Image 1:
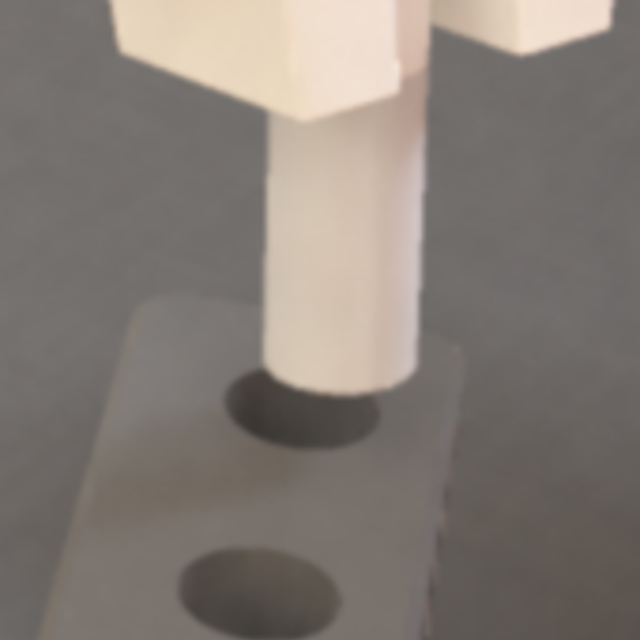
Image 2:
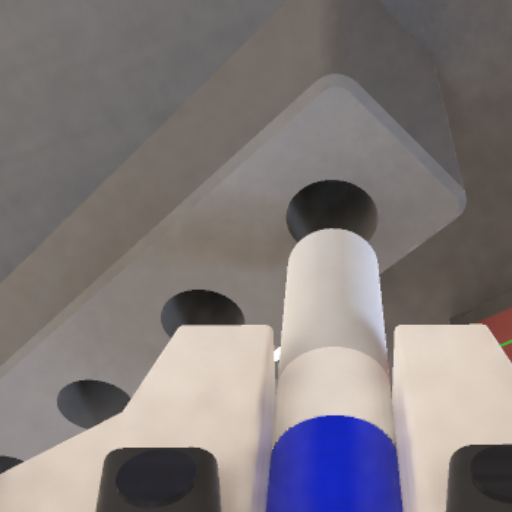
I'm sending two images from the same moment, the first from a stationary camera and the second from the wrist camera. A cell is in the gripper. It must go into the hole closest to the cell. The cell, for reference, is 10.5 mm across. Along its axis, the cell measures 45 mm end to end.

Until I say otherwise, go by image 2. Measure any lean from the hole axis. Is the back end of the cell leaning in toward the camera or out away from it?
toward
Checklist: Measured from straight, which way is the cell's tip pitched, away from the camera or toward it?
The tip is pitched 8° away from the camera.
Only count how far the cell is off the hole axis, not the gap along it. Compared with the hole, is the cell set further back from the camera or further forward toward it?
Further back
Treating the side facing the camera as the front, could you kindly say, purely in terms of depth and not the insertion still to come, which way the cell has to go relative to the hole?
Toward the front
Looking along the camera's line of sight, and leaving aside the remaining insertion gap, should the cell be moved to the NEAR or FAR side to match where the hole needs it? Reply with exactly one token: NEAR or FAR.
NEAR
